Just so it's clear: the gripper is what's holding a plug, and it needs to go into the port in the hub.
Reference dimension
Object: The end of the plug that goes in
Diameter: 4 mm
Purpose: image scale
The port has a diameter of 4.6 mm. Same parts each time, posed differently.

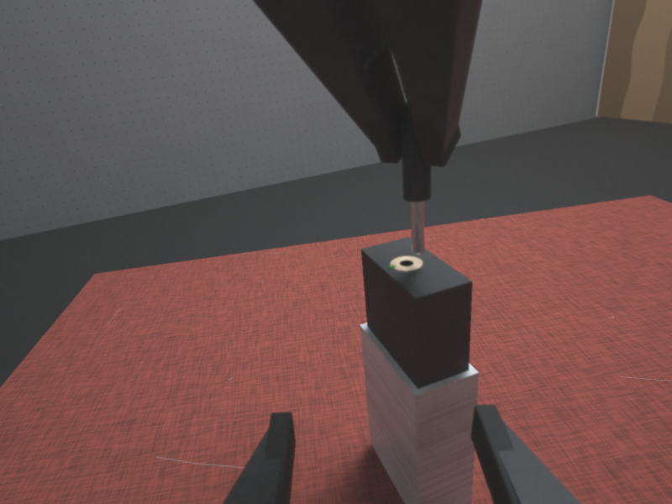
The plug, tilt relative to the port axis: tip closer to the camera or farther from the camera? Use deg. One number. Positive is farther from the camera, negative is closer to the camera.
0
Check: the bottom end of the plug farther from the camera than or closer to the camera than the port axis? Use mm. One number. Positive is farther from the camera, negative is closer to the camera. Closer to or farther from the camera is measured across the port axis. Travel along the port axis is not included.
-2.5
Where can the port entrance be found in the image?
[406, 263]
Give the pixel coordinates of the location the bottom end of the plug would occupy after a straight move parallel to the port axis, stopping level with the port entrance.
[418, 266]

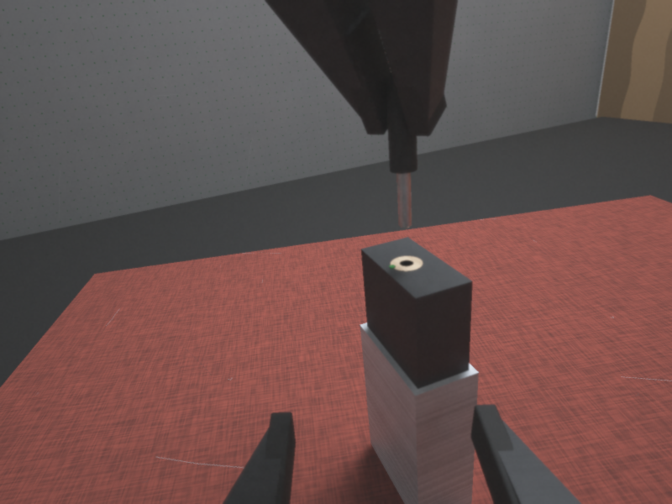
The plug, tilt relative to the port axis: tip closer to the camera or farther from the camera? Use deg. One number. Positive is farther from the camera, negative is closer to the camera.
0
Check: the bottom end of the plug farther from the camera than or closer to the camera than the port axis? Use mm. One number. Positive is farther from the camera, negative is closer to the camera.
0.0
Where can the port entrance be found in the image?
[406, 263]
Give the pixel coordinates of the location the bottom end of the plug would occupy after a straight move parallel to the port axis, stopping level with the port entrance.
[406, 263]

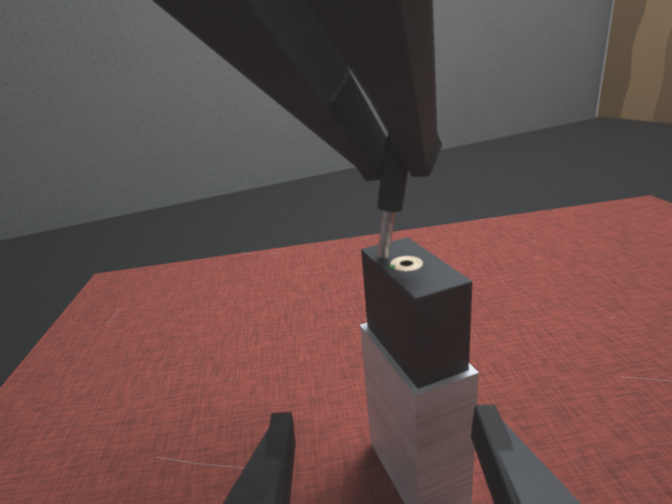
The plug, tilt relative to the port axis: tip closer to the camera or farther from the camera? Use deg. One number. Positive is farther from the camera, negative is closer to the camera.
2
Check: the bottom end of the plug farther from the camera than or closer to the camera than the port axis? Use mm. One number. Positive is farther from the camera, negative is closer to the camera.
4.8
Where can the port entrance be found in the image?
[406, 263]
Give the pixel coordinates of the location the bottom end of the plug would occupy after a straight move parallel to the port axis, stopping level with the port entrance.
[382, 257]

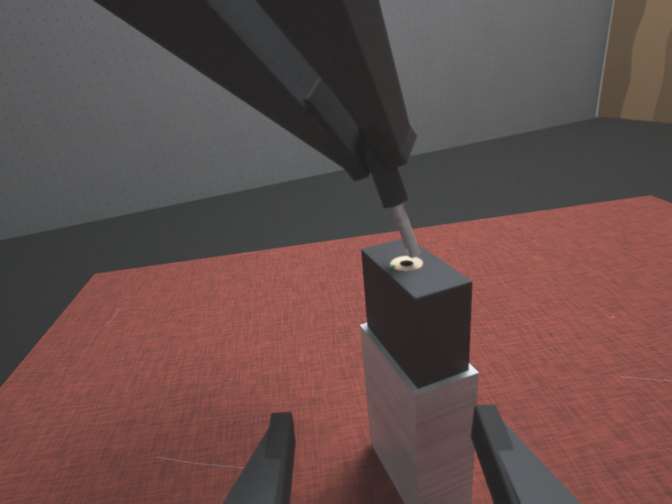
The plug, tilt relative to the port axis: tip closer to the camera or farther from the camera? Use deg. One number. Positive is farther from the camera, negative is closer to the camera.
-10
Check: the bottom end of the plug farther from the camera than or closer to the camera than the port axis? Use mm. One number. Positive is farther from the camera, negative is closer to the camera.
-1.8
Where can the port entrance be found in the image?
[406, 263]
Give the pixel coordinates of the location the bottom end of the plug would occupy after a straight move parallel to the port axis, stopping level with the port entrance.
[415, 265]

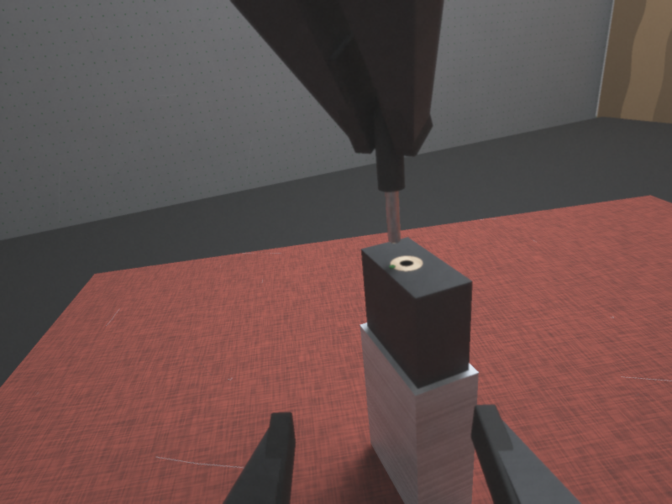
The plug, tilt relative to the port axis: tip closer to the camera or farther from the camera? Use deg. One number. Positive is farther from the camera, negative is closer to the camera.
1
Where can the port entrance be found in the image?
[406, 263]
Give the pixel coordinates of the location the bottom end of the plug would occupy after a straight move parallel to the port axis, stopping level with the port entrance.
[395, 264]

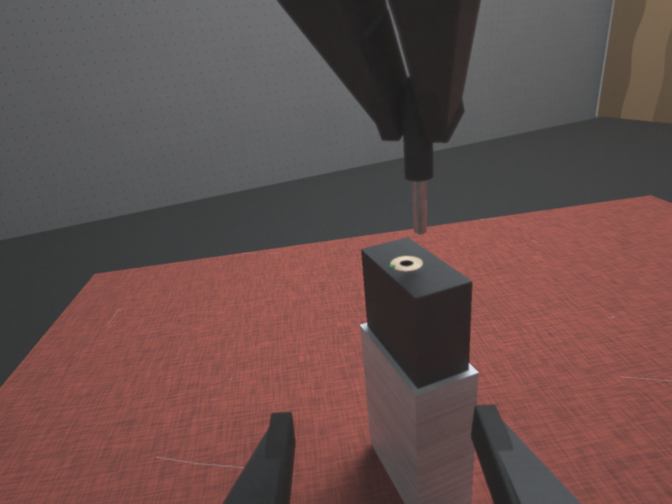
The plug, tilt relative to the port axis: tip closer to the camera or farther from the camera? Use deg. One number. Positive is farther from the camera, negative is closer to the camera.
3
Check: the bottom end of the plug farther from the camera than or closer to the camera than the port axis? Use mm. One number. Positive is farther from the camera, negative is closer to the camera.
-2.2
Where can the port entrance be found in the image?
[406, 263]
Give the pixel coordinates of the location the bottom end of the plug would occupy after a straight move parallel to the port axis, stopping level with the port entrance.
[420, 266]

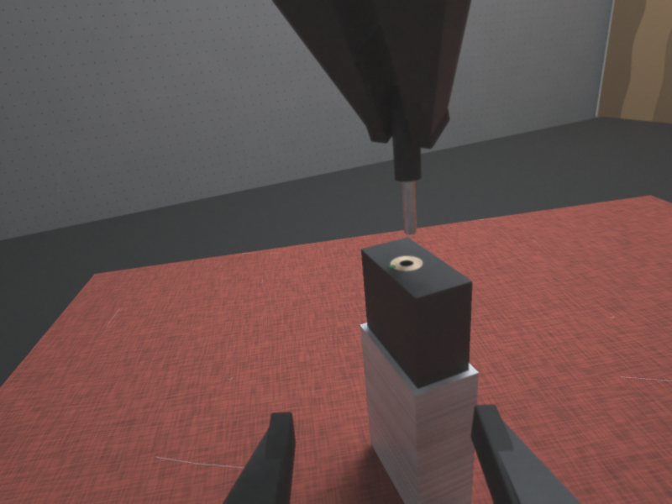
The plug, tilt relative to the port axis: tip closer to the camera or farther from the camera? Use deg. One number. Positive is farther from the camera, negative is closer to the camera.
-2
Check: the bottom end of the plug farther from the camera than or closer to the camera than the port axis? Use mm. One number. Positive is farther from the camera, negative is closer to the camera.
2.5
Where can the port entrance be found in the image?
[406, 263]
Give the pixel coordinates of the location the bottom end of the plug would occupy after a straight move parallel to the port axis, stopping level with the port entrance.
[411, 259]

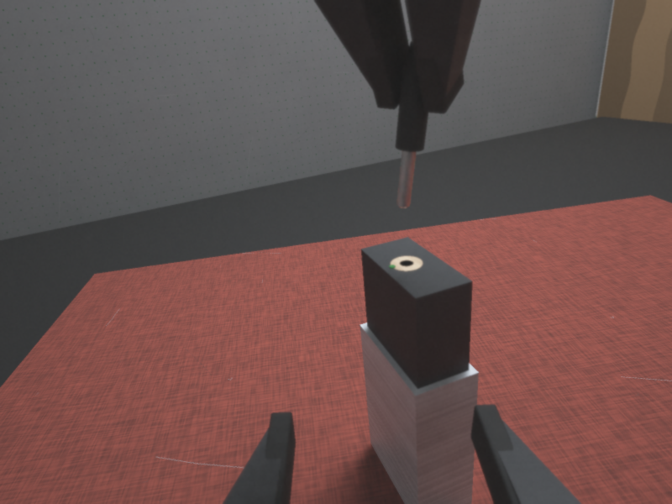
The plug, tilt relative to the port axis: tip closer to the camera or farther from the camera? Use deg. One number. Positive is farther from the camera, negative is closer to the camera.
4
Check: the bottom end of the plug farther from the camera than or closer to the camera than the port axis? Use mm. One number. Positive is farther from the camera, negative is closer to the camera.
-1.1
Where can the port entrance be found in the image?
[406, 263]
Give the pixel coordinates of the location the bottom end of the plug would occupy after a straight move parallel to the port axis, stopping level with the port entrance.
[405, 264]
